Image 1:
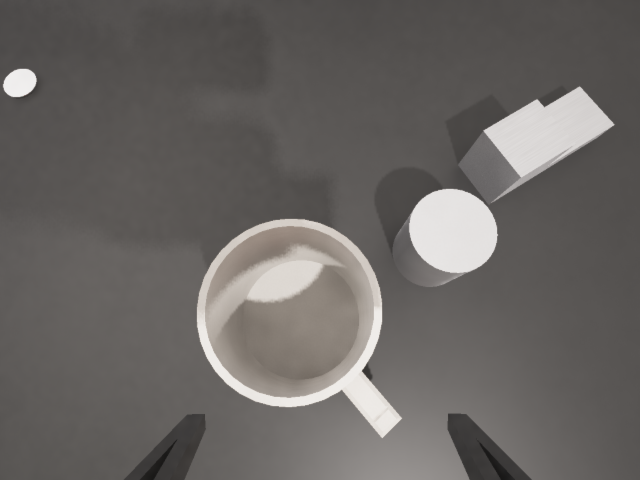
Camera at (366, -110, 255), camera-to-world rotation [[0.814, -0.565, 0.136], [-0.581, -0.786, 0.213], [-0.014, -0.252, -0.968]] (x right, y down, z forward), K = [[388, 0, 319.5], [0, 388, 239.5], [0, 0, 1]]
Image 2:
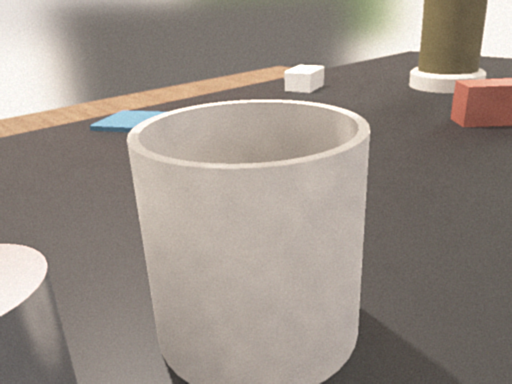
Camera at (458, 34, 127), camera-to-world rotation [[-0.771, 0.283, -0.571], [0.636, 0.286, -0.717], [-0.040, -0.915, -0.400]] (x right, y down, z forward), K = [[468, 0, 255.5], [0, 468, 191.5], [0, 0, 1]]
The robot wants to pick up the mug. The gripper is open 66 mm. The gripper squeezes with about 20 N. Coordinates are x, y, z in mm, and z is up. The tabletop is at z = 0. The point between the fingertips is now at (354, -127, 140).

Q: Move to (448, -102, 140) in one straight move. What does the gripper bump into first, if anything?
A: Nothing

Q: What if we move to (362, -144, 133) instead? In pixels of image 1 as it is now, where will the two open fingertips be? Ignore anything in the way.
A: (267, 451) and (501, 451)
